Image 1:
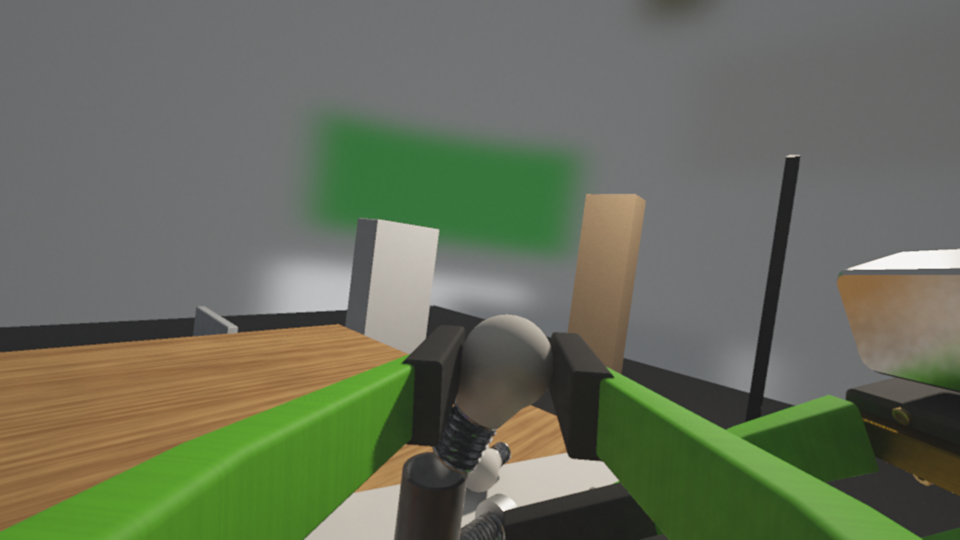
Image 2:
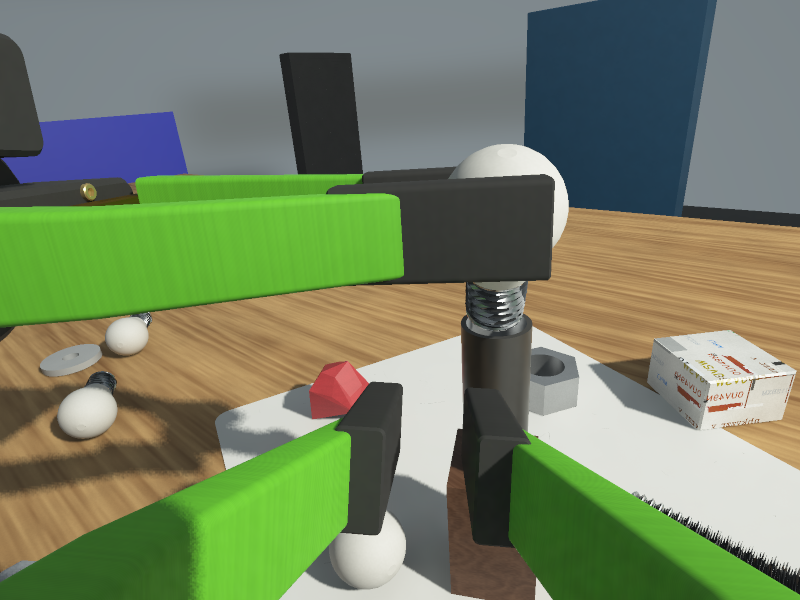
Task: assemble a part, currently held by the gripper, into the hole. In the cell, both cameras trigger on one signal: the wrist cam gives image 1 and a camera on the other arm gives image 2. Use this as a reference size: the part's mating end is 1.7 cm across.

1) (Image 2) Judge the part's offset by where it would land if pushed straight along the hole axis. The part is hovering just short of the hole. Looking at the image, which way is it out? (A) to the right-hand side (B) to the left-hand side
B
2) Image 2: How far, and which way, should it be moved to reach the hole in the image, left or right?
0.6 mm right
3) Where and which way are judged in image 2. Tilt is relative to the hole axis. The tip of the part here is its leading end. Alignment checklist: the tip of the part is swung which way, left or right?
left
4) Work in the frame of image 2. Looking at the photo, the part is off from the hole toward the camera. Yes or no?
Yes
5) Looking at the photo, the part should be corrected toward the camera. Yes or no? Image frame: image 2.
No
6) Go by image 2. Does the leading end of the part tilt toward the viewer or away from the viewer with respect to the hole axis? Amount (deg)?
22° away
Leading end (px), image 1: (452,455)
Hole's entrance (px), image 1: (435,469)
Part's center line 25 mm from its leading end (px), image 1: (490,390)
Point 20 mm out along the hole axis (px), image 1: (442,410)
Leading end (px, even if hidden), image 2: (494,311)
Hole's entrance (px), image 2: (496,322)
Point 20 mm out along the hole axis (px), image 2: (496,260)
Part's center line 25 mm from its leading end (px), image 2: (499,244)
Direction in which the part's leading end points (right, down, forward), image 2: [0.08, 0.70, 0.71]
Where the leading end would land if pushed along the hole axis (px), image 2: (493,330)
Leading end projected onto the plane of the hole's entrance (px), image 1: (450,474)
